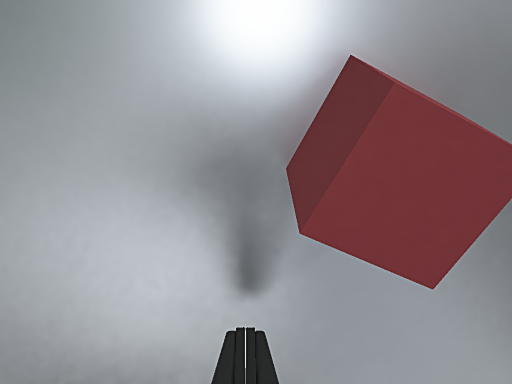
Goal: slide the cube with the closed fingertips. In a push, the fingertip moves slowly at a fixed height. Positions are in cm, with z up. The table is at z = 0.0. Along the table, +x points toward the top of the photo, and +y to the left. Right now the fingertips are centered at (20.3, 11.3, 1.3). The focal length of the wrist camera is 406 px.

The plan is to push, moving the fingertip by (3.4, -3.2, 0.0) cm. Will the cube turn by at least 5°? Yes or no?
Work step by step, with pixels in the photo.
The push goes from (245, 347) to (397, 226).
In the photo, it goes mostly right.
The center of mass is at (389, 166).
The push's line passes below the center of mass.
Pushing right, below the center of mass, turns it counterclockwise.
Answer: Yes
